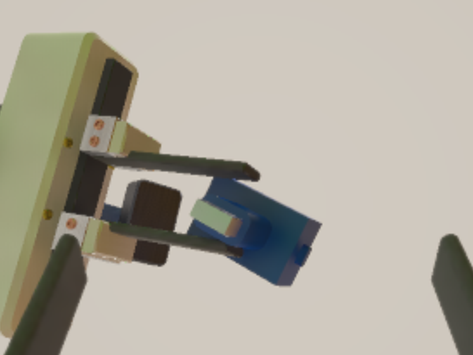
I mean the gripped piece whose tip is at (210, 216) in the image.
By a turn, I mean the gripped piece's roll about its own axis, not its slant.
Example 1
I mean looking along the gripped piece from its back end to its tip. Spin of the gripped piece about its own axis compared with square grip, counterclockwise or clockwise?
Counterclockwise
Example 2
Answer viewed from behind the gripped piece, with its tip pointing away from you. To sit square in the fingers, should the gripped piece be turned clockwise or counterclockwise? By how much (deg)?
17.7 deg clockwise
